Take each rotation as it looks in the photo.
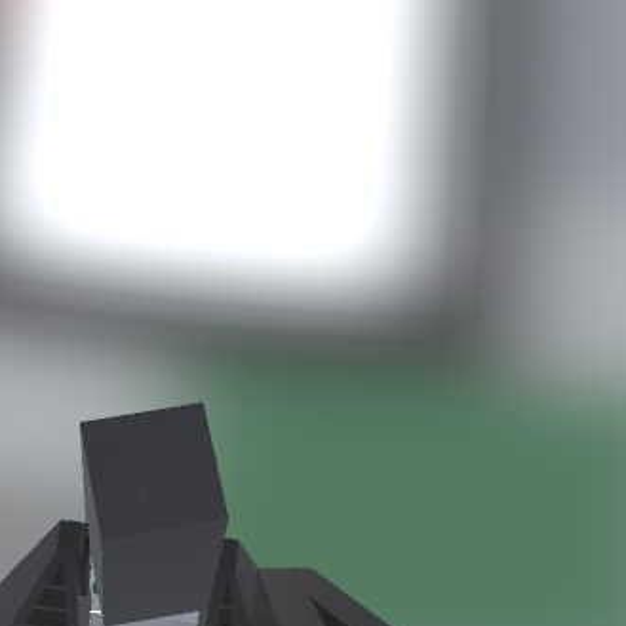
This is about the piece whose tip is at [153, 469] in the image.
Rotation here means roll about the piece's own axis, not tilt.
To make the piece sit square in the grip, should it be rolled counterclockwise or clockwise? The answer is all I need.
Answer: Clockwise
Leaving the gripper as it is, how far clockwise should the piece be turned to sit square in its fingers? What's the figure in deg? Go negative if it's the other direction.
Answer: 17
